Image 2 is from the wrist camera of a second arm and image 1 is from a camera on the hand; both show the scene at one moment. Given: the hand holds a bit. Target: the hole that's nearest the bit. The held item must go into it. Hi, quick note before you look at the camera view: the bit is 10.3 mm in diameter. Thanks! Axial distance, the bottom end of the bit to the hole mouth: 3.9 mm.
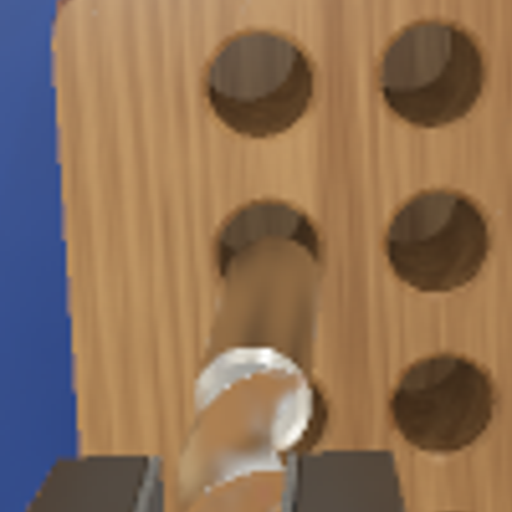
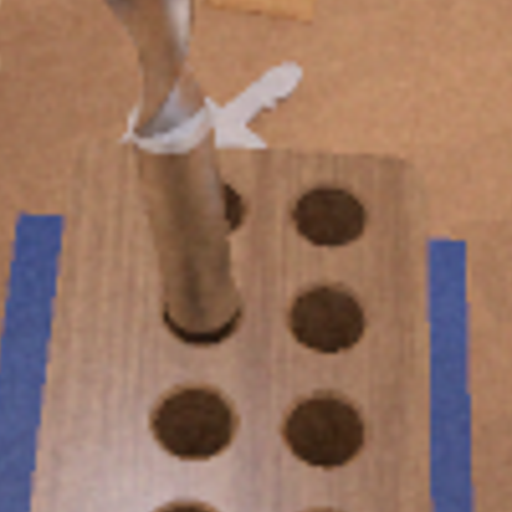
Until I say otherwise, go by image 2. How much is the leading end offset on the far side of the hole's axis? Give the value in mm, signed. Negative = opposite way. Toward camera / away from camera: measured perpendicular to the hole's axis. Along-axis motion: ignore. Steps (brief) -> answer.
Image 2: leading end at (202, 305), hole at (201, 309)
Image 1: leading end at (273, 280), hole at (268, 255)
Let g be the gap along the axis, d the offset away from image 2's camera, and s the offset to the right in image 2
s ≈ 0.1 mm
In image 2 it looks 0.5 mm out along the axis: 0.52 g + 0.85 d = 0.5
In image 1 it looks 2.7 mm out along the axis: 0.25 g - 0.94 d + 0.21 s = 2.7
Solving: g = 3.9 mm, d = -1.8 mm
=> -1.8
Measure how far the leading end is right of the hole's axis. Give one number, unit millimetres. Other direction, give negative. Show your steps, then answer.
Leading end at (202, 305), hole at (201, 309)
Gap along the axis ≈ 3.9 mm
Pushed straight in, it lands at (201, 319)
Its miss has a component of 0.6 px right
Scale that way ≈ 6.78 px/mm
Offset = 0.6 / 6.78 = 0.1 mm
=> +0.1
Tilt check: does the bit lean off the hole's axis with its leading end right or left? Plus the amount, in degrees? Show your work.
Leading end at (202, 305)
50 mm back along its center line: (163, 80)
If it were straight, that would be at (213, 83)
The difference has a component of 50.2 px left
At about 8.46 px/mm, that's 50.2 / 8.46 = 5.9 mm
Its tail end leans asin(5.9 / 50) = 7° that way, so its leading end points right
=> Right, 7°
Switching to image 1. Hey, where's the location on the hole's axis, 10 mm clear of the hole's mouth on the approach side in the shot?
(275, 279)
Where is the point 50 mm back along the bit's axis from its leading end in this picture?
(247, 430)
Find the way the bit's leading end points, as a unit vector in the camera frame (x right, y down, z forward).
[0.01, -0.20, 0.98]
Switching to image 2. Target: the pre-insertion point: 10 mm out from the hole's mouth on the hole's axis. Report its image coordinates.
(203, 272)
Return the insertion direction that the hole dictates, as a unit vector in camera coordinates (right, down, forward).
[-0.02, 0.48, 0.87]
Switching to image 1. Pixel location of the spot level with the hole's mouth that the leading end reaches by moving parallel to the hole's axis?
(270, 271)
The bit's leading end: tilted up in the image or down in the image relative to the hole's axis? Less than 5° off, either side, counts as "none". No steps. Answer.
none
